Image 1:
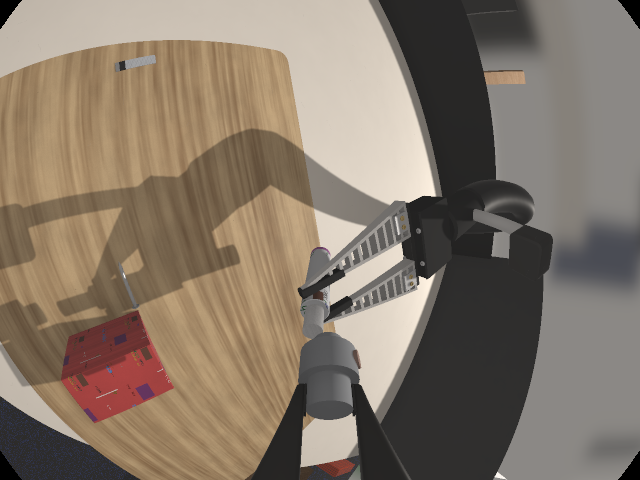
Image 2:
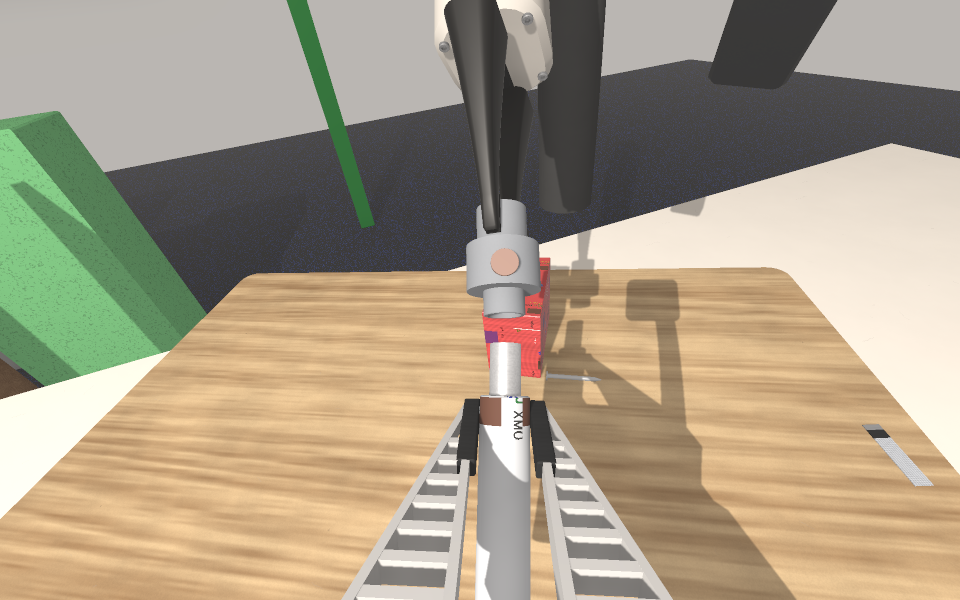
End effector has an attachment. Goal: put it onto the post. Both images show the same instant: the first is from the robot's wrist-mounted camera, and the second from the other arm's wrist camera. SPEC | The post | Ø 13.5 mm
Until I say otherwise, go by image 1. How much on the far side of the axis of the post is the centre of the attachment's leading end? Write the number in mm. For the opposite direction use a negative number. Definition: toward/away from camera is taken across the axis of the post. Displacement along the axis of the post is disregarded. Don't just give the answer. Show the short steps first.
Image 1: leading end at (327, 341), post at (312, 331)
Image 2: leading end at (504, 315), post at (505, 344)
Let g be the gap along the axis, d the offset away from image 1's camera, and s the offset to the right in image 1
s ≈ 9.9 mm
In image 1 it looks 5.2 mm out along the axis: 0.68 g + 0.73 d - 0.03 s = 5.2
In image 2 it looks 11.8 mm out along the axis: 0.99 g - 0.03 d + 0.1 s = 11.8
Solving: g = 10.8 mm, d = -2.6 mm
Final answer: -2.6

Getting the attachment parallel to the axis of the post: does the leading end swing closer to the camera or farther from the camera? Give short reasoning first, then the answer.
Leading end at (327, 341)
30 mm back along its center line: (328, 382)
If it were straight, that would be at (326, 381)
The difference has a component of 1.1 px farther from the camera
At about 1.08 px/mm, that's 1.1 / 1.08 = 1.0 mm
Its rear end leans asin(1.0 / 30) = 2° that way, so its leading end points closer to the camera
Final answer: Farther

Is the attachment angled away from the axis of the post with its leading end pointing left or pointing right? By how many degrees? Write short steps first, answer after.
Leading end at (327, 341)
30 mm back along its center line: (328, 382)
If it were straight, that would be at (326, 381)
The difference has a component of 2.4 px right
At about 1.96 px/mm, that's 2.4 / 1.96 = 1.2 mm
Its rear end leans asin(1.2 / 30) = 2° that way, so its leading end points left
Final answer: Left, 2°
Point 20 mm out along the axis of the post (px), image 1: (310, 354)
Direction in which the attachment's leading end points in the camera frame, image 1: [0.01, -0.38, 0.92]
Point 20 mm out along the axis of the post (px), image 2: (506, 299)
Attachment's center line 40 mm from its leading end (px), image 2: (501, 226)
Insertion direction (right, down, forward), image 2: [-0.03, 0.98, -0.22]
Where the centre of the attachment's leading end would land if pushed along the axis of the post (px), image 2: (504, 341)
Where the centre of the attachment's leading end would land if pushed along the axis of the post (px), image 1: (328, 329)

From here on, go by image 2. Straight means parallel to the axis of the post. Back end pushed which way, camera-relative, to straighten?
Away from the camera.
